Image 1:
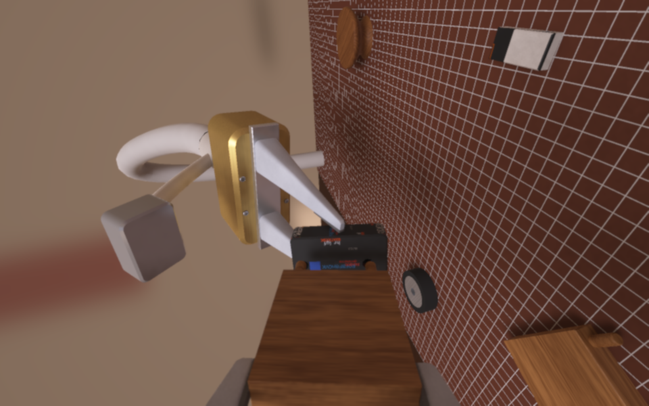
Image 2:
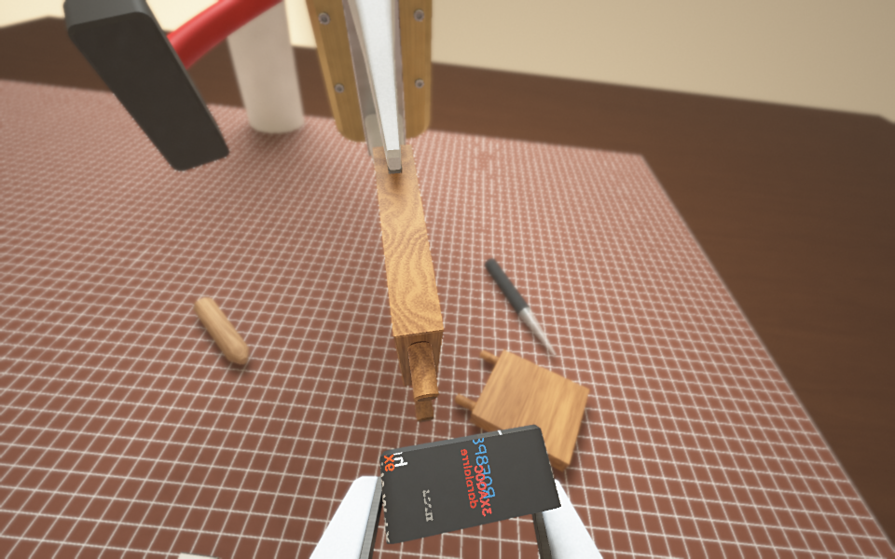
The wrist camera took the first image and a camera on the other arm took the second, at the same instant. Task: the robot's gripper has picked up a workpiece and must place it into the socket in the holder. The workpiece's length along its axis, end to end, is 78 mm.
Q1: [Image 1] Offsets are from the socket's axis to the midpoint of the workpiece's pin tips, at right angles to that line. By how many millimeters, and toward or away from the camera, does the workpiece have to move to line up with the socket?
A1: 6.6 mm away from the camera.
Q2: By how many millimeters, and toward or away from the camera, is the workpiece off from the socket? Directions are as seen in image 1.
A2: 6.6 mm toward the camera.
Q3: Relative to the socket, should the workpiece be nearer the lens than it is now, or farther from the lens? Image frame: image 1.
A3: Farther
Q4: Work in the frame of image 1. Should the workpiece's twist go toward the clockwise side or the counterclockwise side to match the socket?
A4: counterclockwise
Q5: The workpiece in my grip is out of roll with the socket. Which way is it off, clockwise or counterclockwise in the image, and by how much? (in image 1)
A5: Clockwise, by 3°.
